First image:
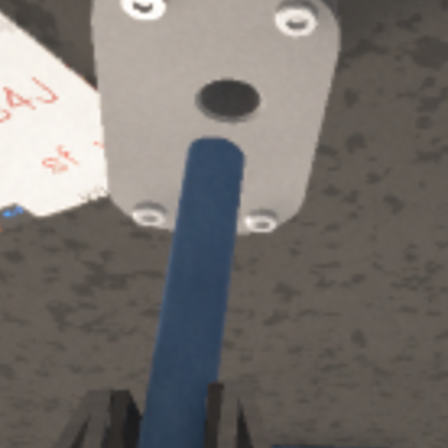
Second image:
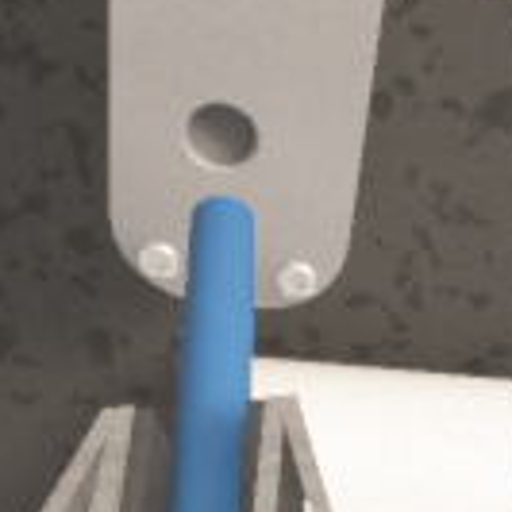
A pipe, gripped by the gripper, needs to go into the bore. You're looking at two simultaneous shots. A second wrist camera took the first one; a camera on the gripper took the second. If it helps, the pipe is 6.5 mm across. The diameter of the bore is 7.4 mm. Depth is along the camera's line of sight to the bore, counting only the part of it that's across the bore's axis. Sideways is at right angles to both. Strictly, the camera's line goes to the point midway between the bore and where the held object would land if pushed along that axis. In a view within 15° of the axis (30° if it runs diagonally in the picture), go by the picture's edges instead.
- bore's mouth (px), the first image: (230, 102)
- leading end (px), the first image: (216, 156)
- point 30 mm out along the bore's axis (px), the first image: (232, 320)
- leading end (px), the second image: (222, 220)
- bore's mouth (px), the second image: (220, 138)
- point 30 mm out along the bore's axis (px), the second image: (174, 285)
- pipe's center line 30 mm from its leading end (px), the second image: (213, 437)
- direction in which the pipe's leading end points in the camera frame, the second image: [-0.16, -0.72, 0.68]
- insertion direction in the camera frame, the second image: [-0.08, -0.60, 0.79]
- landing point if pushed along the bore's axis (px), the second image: (235, 172)
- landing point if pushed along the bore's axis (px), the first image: (216, 80)
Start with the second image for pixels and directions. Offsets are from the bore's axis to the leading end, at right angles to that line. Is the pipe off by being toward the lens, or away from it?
Away from the lens, 3.5 mm.
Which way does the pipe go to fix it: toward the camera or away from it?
Toward the camera, 3.5 mm.
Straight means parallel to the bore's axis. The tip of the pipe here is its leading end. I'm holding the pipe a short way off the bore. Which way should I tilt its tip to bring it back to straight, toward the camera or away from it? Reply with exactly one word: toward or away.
away
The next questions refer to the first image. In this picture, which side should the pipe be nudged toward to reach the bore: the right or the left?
It should be nudged toward the right.
